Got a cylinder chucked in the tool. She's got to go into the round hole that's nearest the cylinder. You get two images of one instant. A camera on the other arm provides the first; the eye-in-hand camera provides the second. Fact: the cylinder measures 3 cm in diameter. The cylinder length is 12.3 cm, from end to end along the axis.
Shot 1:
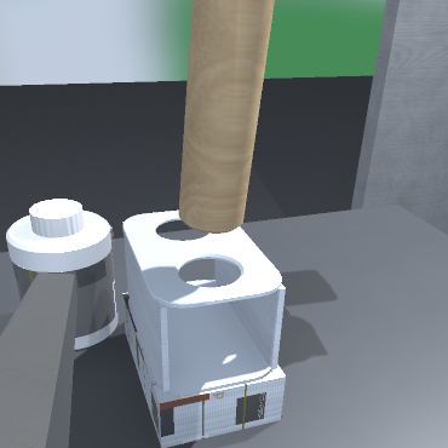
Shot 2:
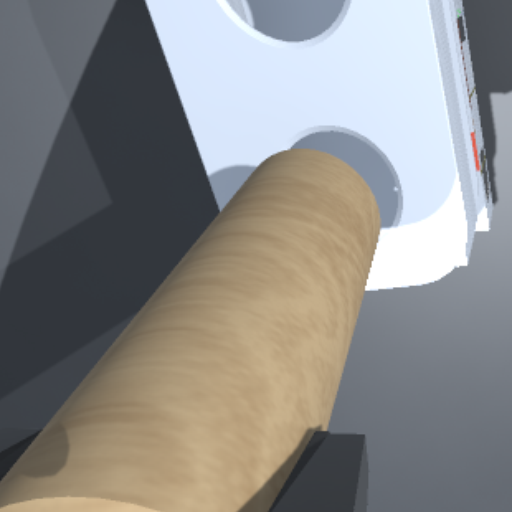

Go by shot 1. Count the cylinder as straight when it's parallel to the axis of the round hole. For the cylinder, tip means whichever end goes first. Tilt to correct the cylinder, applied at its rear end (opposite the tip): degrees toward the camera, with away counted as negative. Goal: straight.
-3°

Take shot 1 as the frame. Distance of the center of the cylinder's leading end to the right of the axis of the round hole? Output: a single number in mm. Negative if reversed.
0

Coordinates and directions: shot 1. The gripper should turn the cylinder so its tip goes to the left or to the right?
So the tip goes to the right.

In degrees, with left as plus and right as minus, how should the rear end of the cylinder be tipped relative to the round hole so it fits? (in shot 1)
+4°

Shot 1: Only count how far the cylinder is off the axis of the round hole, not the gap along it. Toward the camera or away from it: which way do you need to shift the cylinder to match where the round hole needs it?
Toward

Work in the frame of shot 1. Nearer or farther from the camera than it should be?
farther

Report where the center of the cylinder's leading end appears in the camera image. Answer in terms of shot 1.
(210, 219)

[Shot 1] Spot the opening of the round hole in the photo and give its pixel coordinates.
(209, 269)

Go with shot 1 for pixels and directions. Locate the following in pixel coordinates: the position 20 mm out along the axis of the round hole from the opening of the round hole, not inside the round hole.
(210, 232)

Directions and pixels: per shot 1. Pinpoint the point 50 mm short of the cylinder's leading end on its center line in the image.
(222, 110)

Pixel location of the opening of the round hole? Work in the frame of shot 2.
(338, 194)

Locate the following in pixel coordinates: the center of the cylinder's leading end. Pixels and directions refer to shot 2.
(315, 213)

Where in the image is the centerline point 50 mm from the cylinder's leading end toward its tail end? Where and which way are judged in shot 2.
(268, 307)

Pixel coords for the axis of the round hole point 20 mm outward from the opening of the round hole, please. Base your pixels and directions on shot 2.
(320, 214)

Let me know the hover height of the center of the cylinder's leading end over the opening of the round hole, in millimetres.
25 mm

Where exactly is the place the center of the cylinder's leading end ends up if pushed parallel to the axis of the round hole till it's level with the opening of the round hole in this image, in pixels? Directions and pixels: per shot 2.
(338, 188)

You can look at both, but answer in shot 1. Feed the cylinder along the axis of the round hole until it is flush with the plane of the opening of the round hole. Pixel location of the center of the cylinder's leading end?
(209, 267)

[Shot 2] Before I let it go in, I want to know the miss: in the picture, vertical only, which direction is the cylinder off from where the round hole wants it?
Up

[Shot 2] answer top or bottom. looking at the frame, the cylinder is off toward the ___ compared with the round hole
top
